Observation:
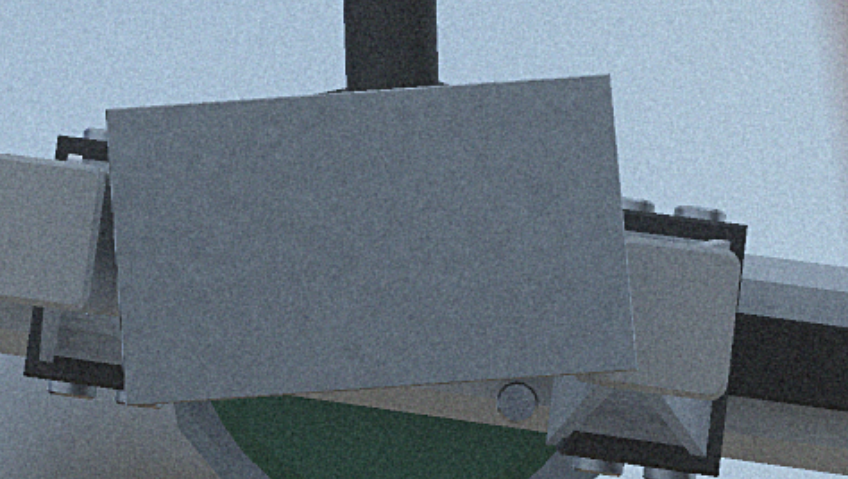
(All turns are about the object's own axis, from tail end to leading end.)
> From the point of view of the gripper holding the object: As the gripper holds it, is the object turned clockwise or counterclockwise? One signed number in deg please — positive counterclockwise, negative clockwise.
-12

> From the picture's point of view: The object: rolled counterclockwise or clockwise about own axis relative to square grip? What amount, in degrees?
counterclockwise, 12 deg

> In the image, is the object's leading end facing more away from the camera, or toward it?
toward

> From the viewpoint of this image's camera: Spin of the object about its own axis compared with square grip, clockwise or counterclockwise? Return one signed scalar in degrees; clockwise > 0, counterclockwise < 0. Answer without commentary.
-12
